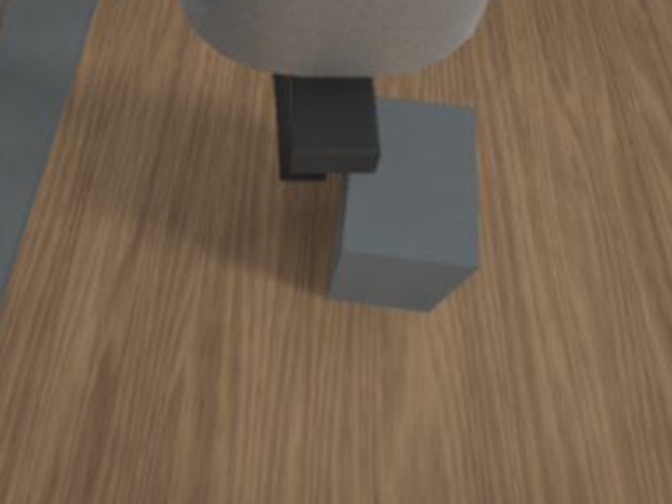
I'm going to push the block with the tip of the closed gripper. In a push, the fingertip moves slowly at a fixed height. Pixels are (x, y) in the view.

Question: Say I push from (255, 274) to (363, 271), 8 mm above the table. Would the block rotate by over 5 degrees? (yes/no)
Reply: yes
